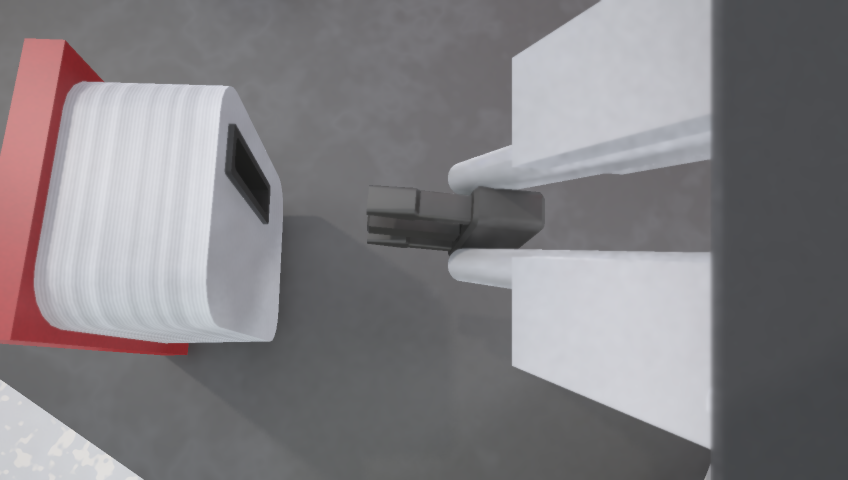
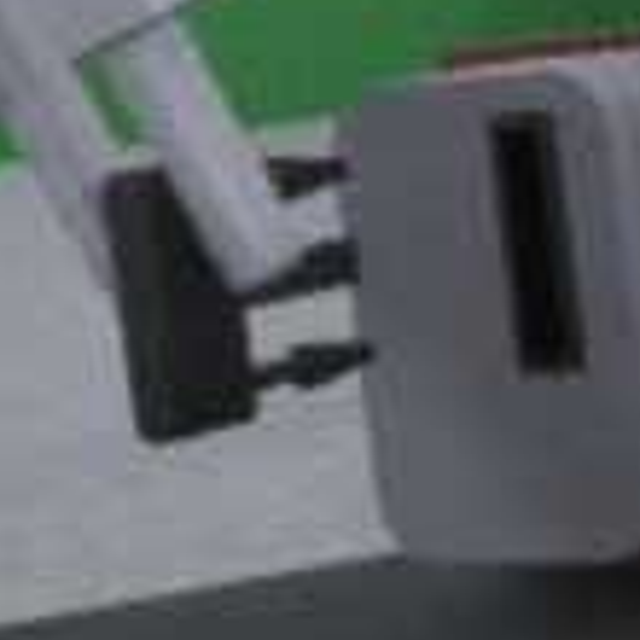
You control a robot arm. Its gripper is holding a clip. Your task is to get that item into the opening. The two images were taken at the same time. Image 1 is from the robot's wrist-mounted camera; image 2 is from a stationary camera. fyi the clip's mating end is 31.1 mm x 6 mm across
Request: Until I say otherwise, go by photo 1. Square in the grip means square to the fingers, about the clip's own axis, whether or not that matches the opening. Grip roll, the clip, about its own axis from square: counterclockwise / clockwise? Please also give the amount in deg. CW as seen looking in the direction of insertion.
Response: Clockwise, 14.4 deg
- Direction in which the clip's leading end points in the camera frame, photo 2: [0.67, -0.08, 0.74]
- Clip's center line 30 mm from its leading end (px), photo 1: [492, 229]
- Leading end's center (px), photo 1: [368, 217]
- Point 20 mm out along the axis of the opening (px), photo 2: [440, 265]
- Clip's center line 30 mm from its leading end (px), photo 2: [178, 298]
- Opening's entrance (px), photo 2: [532, 243]

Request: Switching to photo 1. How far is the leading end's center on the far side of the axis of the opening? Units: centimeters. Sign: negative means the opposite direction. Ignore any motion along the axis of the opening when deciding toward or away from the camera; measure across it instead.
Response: -0.56

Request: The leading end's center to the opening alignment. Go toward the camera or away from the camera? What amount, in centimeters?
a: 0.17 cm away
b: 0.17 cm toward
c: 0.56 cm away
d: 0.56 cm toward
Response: c
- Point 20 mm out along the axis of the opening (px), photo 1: [337, 181]
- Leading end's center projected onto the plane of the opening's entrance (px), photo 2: [475, 230]

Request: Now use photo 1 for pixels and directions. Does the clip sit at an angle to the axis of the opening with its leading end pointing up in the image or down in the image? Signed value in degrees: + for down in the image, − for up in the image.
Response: -5.3

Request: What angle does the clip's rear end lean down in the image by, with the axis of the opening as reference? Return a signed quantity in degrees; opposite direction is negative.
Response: 5.3
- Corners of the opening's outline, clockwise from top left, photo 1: [236, 135], [268, 190], [267, 215], [234, 167]
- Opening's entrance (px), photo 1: [254, 180]
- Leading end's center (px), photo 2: [346, 259]
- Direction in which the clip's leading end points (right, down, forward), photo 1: [-0.99, -0.09, -0.08]
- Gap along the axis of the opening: 2.74 cm
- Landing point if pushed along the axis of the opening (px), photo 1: [248, 216]
